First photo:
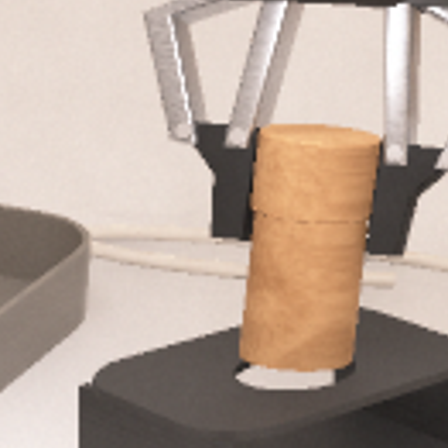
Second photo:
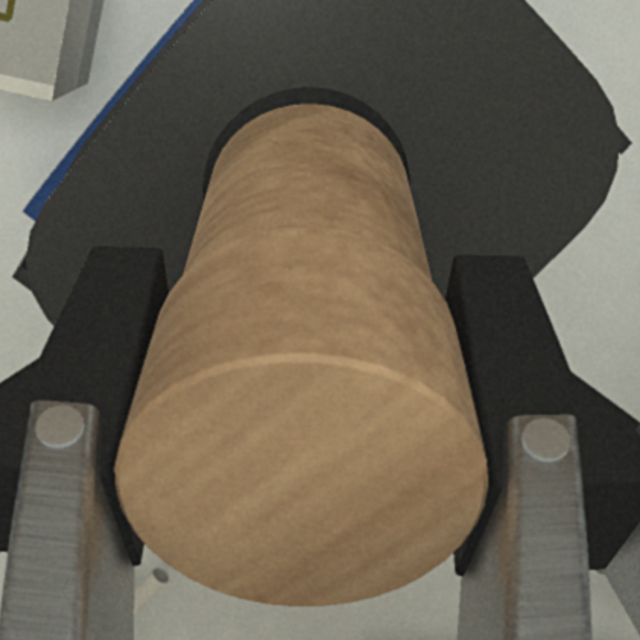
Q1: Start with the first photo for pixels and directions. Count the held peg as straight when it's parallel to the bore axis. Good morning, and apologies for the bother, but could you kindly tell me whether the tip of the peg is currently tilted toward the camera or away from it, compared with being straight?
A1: Toward

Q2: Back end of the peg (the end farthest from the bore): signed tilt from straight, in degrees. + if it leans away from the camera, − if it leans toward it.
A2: 4°

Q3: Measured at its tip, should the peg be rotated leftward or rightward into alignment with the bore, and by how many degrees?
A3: Rightward, 6°

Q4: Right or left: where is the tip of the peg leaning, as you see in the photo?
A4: left
